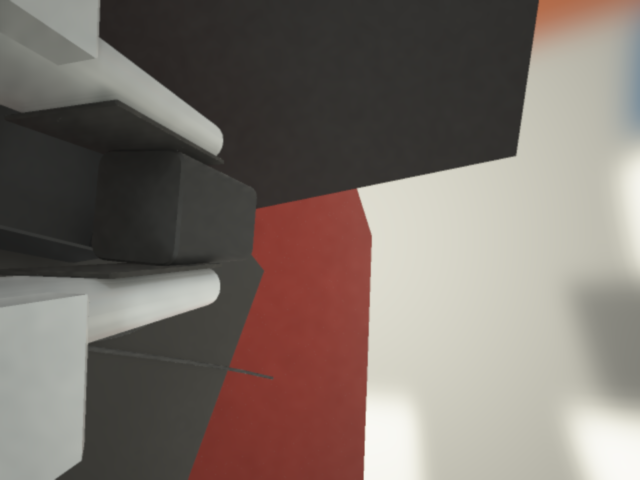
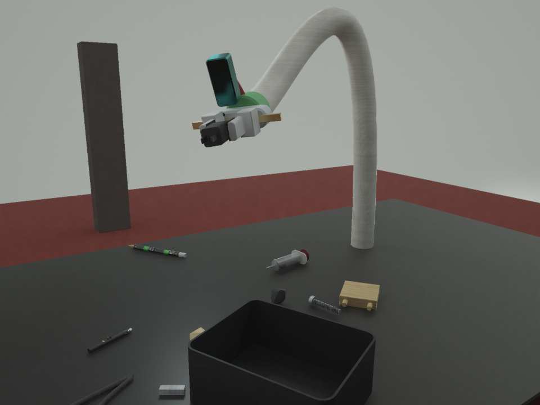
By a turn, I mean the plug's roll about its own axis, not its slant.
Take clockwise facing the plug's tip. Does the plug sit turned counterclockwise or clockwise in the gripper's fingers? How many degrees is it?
4° counterclockwise
